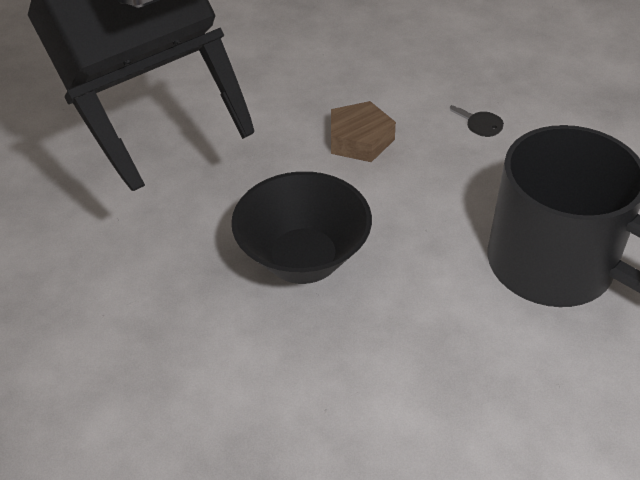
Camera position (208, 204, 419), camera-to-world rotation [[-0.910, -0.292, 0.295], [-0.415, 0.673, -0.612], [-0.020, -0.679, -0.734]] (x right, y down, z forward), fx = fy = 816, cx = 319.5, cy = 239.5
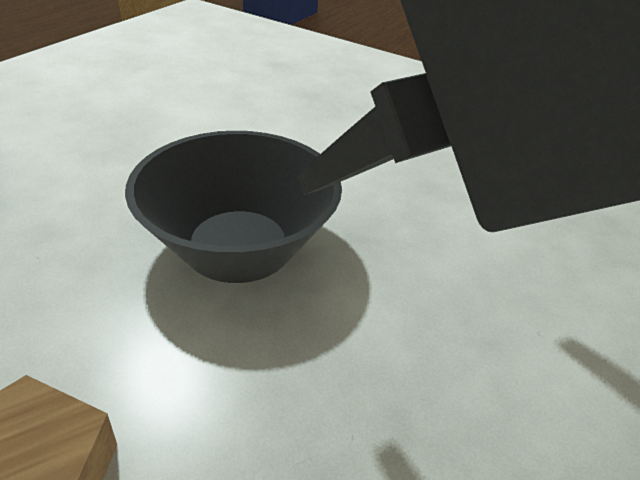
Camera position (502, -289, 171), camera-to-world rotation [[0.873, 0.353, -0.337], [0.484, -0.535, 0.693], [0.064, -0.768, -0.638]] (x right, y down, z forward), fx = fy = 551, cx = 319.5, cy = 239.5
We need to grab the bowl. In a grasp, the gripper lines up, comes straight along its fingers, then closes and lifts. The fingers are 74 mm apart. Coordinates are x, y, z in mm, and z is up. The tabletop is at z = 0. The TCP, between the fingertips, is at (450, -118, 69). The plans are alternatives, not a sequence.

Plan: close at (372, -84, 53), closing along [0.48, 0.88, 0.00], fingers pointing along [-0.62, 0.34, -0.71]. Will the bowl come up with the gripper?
No

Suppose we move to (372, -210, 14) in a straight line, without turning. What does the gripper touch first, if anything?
The bowl

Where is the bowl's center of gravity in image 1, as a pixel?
(302, 239)

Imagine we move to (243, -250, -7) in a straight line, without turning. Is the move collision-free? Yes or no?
No
